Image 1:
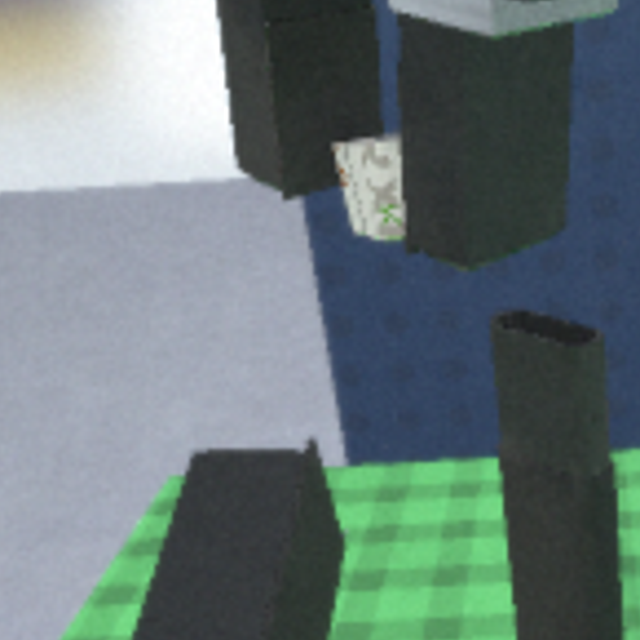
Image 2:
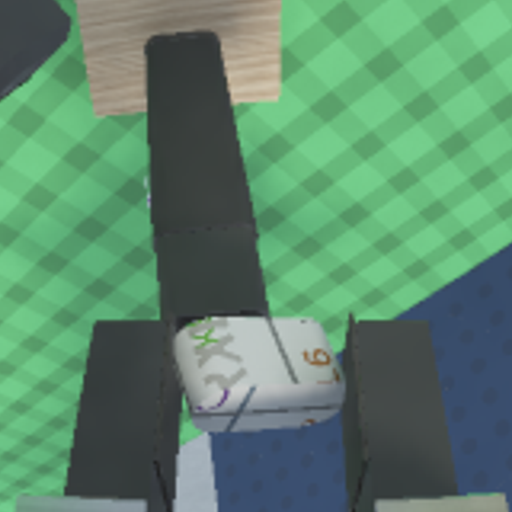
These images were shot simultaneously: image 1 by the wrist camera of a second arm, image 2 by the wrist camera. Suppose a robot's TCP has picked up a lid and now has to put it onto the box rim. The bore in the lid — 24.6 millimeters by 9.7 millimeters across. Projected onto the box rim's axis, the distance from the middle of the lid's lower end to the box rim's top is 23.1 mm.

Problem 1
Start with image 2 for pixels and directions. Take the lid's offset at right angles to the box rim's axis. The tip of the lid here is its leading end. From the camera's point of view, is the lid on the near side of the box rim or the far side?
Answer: The near side.
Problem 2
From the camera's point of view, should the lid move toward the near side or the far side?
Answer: Toward the far side.
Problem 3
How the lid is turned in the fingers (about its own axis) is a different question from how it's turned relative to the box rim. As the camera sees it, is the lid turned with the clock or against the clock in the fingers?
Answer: with
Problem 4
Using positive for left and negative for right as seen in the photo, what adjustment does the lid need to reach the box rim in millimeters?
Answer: +5.5 mm
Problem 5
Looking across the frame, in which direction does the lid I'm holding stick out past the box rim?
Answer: To the right.
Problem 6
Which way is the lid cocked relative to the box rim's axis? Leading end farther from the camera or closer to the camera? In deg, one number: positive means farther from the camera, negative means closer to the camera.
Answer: -2
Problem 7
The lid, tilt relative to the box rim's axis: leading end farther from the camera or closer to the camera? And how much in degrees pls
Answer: 2° closer
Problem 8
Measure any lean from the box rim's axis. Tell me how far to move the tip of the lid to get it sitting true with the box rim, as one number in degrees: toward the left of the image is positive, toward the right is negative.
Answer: -10°
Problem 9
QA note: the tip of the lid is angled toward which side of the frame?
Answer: Left
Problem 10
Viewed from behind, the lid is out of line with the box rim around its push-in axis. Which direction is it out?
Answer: Clockwise
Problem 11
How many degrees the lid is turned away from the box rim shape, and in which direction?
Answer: 22° clockwise
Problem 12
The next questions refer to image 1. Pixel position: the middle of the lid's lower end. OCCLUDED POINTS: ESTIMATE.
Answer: [407, 228]
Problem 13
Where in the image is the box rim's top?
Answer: [545, 327]
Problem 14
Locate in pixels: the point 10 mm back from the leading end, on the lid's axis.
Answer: [392, 161]
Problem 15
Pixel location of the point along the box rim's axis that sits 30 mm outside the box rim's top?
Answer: [532, 152]
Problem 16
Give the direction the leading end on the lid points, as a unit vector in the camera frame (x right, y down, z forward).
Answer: [0.18, 0.94, 0.29]
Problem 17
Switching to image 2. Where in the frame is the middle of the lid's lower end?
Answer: [248, 341]
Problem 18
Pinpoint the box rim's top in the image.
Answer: [216, 325]
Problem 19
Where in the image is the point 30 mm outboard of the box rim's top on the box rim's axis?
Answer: [232, 449]
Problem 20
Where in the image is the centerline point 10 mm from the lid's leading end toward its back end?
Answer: [267, 389]
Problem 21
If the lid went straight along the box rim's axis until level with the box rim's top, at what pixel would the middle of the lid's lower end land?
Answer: [232, 243]
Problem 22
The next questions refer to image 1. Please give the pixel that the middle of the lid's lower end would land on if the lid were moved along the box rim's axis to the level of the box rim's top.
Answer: [425, 369]
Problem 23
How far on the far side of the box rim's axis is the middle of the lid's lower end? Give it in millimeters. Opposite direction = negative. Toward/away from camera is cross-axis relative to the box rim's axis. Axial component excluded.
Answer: -13.1
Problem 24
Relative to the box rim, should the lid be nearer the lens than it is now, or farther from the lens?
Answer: Farther
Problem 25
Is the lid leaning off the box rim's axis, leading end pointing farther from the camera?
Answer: No
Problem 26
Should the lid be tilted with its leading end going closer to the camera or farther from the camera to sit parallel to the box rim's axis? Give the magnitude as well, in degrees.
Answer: 8° farther
